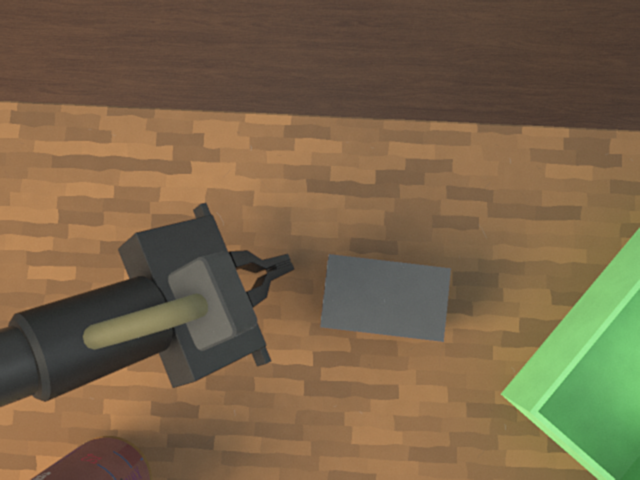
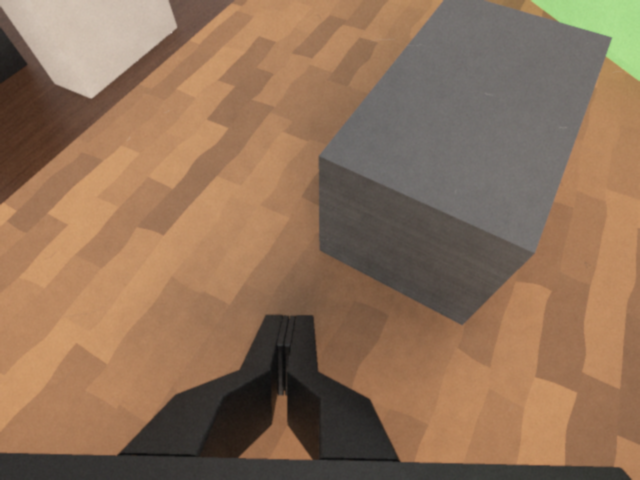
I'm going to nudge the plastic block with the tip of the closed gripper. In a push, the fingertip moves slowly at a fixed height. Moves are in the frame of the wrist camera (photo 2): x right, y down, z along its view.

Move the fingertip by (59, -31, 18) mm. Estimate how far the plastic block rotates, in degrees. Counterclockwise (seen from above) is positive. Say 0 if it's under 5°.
22
